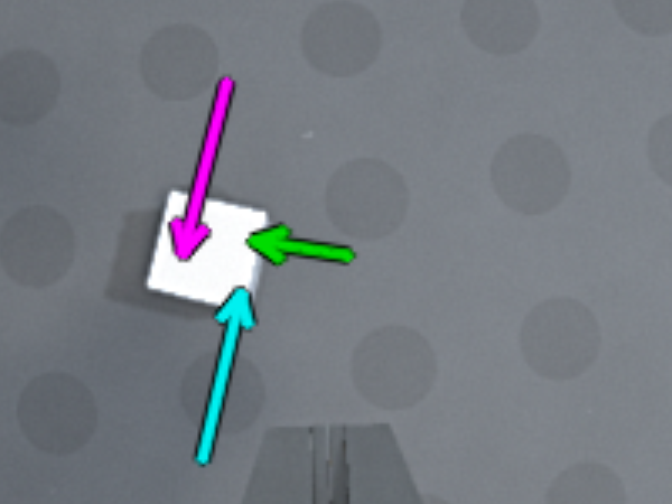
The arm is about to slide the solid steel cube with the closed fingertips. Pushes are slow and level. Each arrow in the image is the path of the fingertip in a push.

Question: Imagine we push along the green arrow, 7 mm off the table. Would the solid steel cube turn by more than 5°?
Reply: Yes
